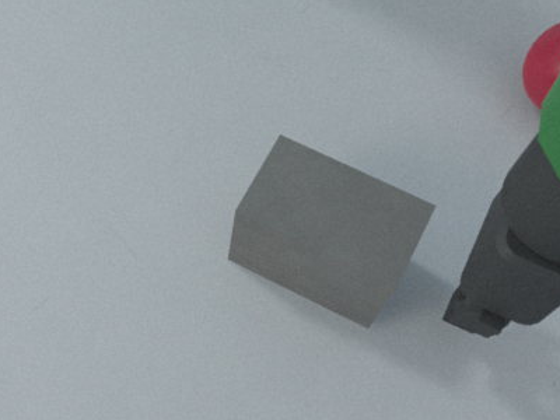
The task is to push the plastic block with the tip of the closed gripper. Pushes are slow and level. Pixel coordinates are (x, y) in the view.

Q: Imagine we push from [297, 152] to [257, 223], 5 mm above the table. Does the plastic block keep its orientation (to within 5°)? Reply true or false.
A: false

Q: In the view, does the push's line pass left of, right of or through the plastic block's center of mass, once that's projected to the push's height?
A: Left of it

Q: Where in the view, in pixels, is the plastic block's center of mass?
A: [325, 234]

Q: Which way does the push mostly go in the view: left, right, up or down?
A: down
